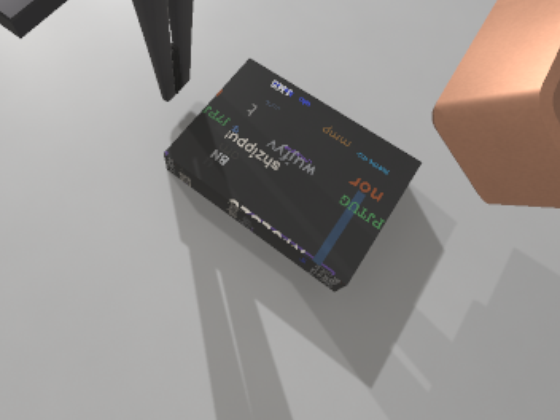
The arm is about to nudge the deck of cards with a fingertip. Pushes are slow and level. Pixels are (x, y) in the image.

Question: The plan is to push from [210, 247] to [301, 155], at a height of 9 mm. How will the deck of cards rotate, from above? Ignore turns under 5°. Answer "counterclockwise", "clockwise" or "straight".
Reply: straight
